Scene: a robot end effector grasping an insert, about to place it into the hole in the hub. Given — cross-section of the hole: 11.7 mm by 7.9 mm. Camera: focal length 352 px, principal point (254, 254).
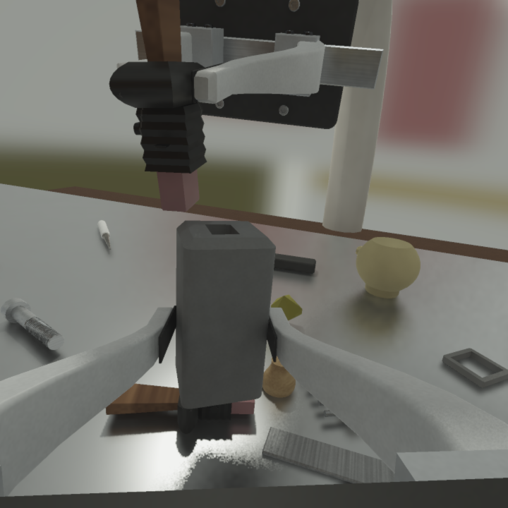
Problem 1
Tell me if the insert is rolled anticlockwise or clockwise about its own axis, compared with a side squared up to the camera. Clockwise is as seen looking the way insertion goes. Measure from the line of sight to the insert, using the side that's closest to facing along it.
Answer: Clockwise

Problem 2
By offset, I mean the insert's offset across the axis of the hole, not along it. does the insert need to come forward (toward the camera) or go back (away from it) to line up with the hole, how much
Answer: forward, 6.7 mm

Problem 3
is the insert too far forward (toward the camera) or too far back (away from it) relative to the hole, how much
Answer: too far back, 6.7 mm

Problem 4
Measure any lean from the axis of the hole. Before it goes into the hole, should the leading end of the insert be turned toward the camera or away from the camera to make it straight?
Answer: toward

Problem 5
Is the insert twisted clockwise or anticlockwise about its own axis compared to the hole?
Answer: Clockwise

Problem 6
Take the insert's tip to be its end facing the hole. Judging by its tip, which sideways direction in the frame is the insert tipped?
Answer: Right

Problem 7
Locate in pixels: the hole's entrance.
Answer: (221, 229)

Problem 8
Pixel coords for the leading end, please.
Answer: (181, 205)

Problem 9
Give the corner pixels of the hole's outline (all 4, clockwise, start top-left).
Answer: (204, 224), (230, 224), (240, 234), (211, 234)

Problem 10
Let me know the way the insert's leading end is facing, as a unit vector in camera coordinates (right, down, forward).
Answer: [0.01, 0.89, 0.47]

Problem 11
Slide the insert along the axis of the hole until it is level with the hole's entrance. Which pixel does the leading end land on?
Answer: (181, 222)
